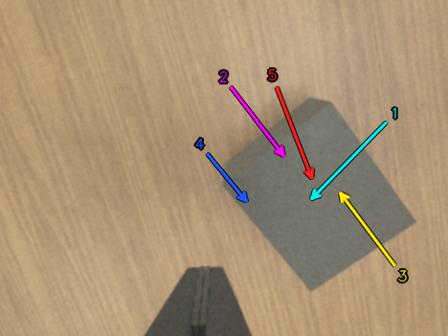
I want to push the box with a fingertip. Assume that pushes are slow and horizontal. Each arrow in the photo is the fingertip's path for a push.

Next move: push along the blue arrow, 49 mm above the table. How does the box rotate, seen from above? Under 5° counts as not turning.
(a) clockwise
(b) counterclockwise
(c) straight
b
